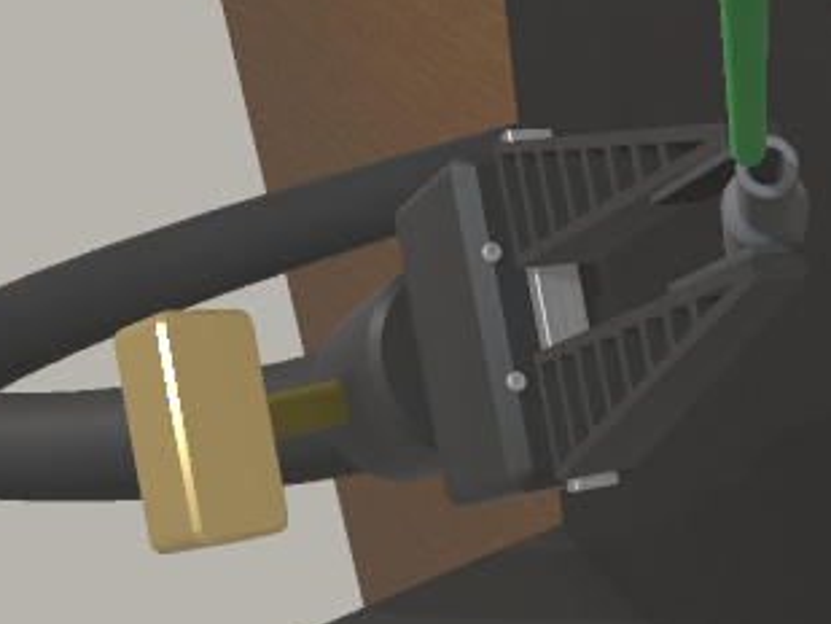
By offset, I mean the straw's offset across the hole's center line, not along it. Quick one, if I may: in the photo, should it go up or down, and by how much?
Down, 1.3 mm
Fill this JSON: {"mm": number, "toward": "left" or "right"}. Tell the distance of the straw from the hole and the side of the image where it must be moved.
{"mm": 3.4, "toward": "right"}
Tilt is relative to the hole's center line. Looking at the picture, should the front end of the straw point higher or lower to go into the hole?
higher
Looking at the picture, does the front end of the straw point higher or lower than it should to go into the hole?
lower
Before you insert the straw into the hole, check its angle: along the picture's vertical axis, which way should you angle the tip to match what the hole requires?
Up
